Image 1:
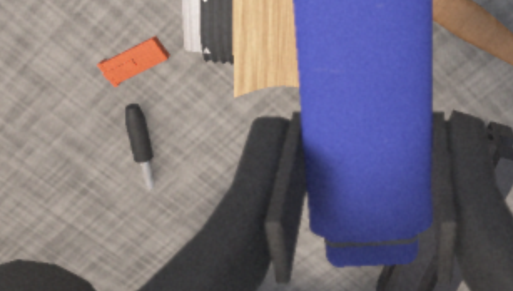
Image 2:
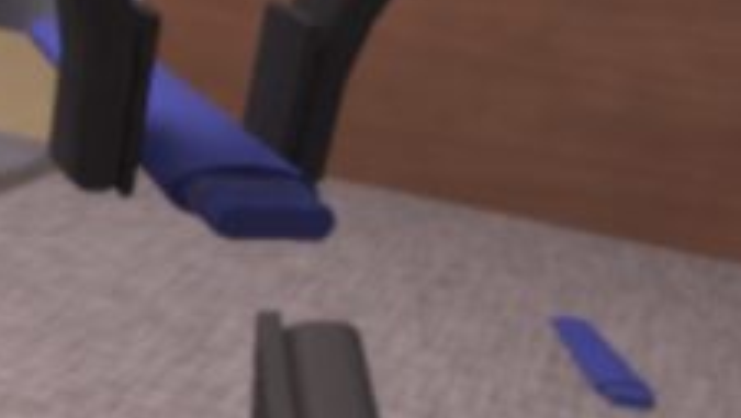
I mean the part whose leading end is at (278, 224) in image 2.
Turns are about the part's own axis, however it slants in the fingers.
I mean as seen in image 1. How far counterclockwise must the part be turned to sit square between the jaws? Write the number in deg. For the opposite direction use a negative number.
-3
